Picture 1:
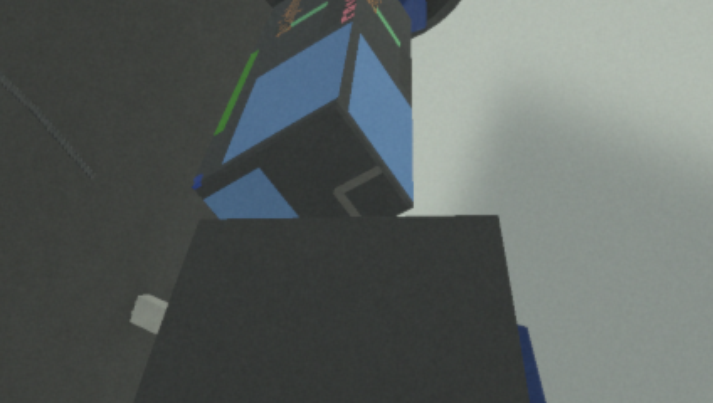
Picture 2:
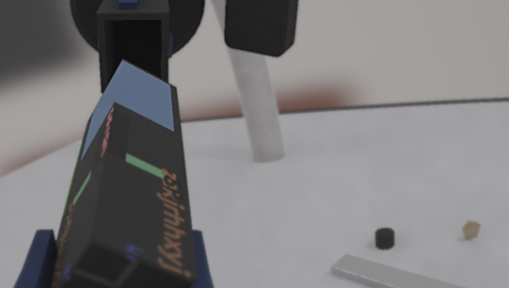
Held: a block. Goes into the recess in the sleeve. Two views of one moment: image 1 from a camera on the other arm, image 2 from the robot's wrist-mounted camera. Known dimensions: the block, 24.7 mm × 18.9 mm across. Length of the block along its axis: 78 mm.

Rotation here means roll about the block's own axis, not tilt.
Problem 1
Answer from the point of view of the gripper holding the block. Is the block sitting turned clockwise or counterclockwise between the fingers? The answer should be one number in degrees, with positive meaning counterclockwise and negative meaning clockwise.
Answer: -30

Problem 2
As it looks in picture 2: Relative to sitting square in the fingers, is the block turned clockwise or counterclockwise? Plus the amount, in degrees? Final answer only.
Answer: clockwise, 30°

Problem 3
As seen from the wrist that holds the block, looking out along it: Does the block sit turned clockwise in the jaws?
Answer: yes

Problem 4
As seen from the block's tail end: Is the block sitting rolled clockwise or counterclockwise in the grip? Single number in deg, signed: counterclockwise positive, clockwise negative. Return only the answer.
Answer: -30
